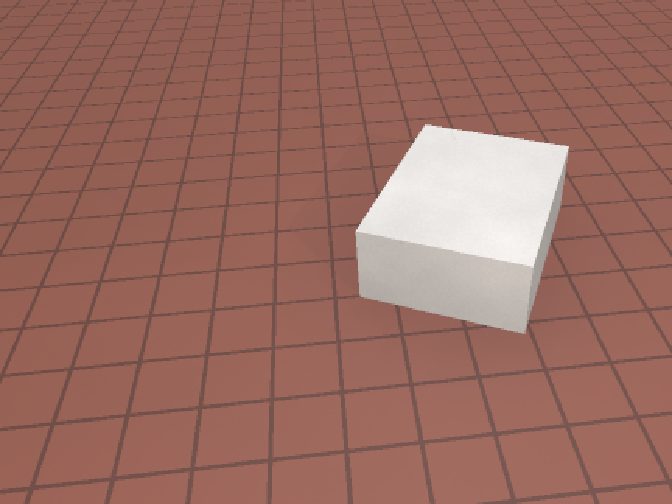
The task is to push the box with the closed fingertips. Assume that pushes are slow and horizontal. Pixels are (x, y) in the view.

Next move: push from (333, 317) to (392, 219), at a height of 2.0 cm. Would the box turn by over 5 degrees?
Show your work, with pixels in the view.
In the view, it goes mostly up.
The center of mass is at (469, 217). Projected to the push's height, it's at (470, 201).
The push's line passes left of the center of mass.
Pushing up, left of the center of mass, turns it clockwise.
Answer: Yes.
